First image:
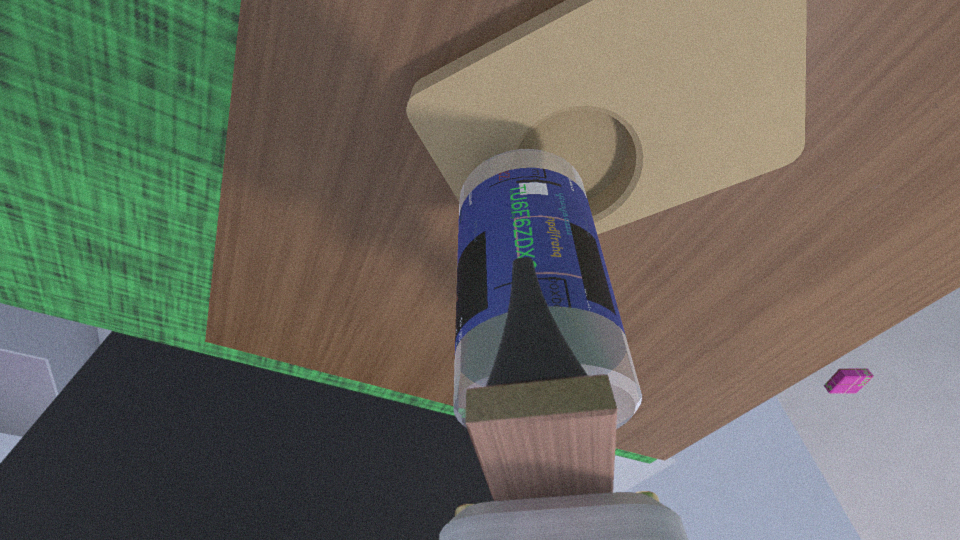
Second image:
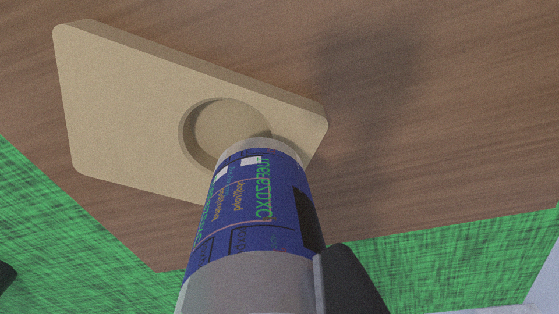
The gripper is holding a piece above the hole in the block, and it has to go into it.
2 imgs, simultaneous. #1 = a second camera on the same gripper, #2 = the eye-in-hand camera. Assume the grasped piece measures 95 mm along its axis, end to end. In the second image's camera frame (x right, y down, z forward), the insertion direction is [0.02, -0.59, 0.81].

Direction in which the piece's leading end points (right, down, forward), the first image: [-0.01, -0.75, 0.66]
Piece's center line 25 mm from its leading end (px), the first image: x=526, y=247
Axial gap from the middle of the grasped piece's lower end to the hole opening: 11.4 mm

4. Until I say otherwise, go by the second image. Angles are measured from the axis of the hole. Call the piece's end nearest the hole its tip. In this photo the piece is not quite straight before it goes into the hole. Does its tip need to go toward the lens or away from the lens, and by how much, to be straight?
Toward the lens, 7°

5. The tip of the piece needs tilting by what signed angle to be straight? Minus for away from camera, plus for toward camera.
+7°
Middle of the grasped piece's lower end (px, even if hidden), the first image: x=521, y=199

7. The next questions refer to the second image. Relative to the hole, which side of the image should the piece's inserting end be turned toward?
Right
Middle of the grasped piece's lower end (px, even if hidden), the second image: x=260, y=175
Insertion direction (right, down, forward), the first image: [0.00, -0.66, 0.75]
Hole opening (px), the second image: x=227, y=143
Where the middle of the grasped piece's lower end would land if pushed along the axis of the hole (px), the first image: x=518, y=184
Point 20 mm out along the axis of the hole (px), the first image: x=583, y=201
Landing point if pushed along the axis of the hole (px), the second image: x=261, y=162
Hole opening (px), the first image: x=573, y=173

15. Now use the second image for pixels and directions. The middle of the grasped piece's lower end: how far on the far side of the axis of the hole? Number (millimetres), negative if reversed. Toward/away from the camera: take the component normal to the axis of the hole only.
7.1
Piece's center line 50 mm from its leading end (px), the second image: x=260, y=255
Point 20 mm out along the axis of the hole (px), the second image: x=219, y=166
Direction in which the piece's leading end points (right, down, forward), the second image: [-0.07, -0.50, 0.86]
